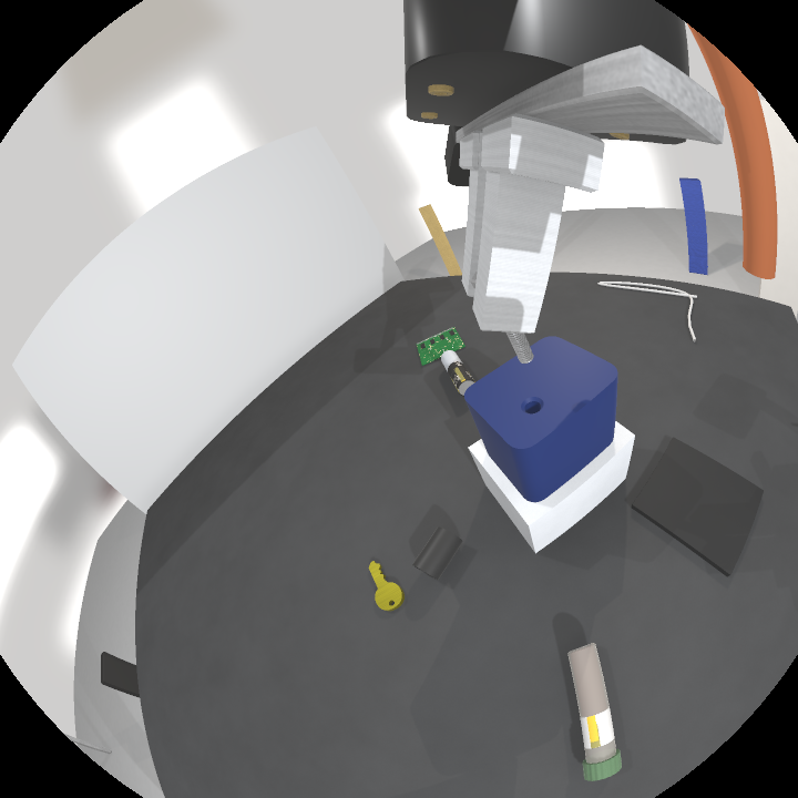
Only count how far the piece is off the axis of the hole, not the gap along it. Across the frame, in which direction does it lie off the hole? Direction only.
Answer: right
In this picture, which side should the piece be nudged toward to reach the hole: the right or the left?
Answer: It should be nudged toward the left.
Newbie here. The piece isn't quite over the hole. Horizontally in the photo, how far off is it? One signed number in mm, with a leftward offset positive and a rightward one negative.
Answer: -2 mm
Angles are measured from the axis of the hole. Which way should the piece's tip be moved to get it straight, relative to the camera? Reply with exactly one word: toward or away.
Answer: toward
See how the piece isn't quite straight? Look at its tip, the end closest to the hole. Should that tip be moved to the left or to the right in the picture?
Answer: Left
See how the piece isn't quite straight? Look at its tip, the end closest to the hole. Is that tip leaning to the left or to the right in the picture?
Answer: Right
